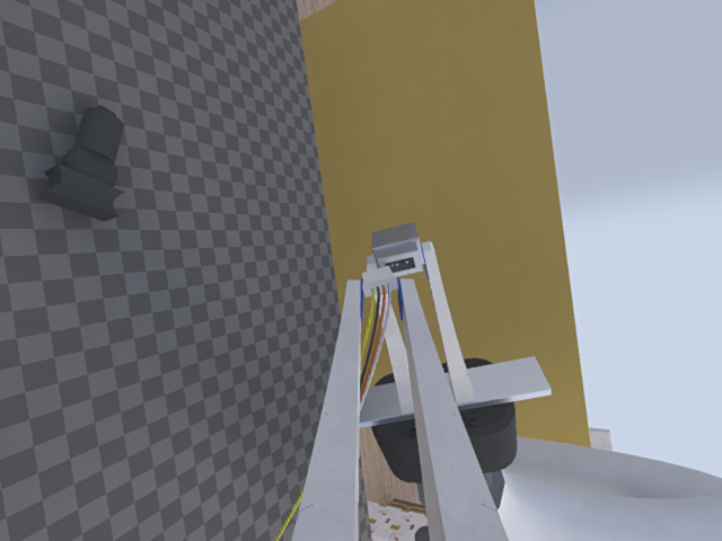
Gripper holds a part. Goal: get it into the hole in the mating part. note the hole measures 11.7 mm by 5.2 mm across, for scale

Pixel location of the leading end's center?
(376, 274)
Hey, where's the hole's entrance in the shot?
(400, 265)
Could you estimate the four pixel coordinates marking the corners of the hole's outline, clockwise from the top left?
(384, 263), (413, 256), (415, 267), (387, 274)
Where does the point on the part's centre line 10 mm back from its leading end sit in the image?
(379, 281)
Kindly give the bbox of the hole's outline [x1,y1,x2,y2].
[384, 256, 415, 274]
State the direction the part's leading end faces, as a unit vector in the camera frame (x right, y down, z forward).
[-0.05, -0.28, 0.96]
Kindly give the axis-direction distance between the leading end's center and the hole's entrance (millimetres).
1.7
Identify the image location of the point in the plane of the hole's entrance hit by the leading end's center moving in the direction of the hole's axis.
(376, 272)
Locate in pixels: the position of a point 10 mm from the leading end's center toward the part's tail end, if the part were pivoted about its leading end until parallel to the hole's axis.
(377, 287)
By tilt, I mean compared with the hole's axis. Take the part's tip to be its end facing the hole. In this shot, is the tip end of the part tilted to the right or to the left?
It's tilted to the left.
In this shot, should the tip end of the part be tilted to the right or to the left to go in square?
It should be tilted to the right.
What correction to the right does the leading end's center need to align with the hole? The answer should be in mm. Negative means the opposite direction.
9.6
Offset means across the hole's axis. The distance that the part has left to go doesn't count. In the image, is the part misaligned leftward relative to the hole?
Yes
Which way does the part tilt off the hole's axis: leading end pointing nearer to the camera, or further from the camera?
Further
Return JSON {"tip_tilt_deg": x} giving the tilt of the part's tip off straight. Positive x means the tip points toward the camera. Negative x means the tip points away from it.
{"tip_tilt_deg": -14}
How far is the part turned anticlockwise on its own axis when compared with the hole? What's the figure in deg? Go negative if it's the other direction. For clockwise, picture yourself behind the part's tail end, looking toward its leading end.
-1
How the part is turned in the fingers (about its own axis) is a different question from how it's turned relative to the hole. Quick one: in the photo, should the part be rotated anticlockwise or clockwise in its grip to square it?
It should be rotated clockwise in its grip.
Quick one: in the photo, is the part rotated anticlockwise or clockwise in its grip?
It's rotated anticlockwise in its grip.
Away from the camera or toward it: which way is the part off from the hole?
away
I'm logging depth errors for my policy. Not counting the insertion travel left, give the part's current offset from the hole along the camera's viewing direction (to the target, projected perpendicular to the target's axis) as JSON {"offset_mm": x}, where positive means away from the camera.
{"offset_mm": 1.8}
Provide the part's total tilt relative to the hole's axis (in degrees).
14
